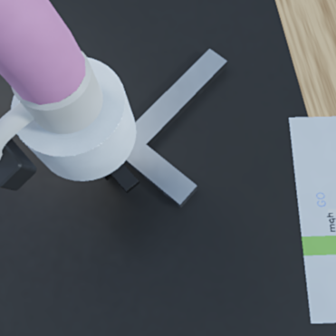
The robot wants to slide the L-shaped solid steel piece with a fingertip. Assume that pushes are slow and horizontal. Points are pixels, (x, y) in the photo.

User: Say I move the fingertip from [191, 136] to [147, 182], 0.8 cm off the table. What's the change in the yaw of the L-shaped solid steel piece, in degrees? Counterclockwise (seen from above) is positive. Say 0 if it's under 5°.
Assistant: -12
